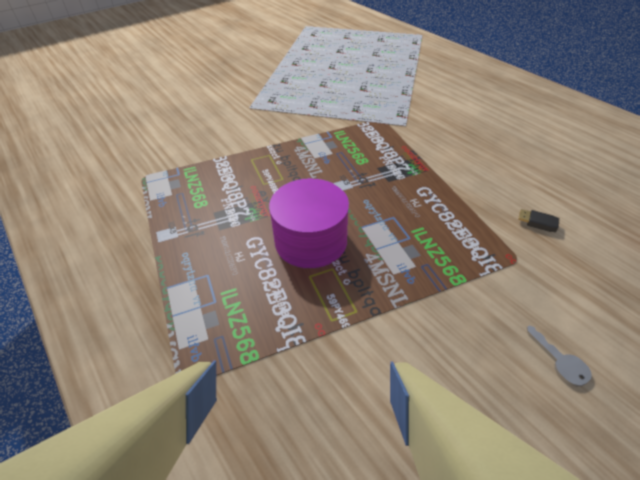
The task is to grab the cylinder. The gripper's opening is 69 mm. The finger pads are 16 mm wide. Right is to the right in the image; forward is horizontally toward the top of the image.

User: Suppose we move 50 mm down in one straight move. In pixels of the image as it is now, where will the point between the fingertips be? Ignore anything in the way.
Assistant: (307, 425)

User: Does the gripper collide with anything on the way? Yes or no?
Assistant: No
